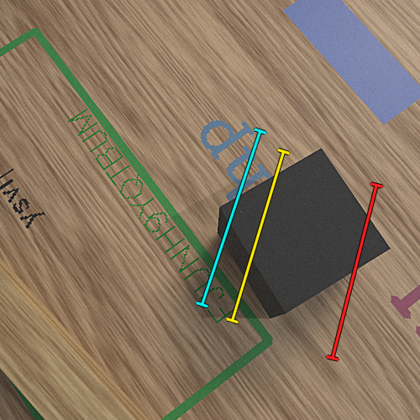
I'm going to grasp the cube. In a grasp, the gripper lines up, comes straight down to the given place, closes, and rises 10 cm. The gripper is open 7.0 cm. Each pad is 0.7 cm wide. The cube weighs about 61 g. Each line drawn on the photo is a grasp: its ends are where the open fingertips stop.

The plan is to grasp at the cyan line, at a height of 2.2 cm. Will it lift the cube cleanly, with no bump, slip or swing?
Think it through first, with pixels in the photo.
Open fingertips: (202, 304) and (260, 131)
Way in: clear.
The fingers overlap it by 1.9 cm from their tips.
They meet a corner or a slope.
That's too steep for friction to hold.
Answer: No
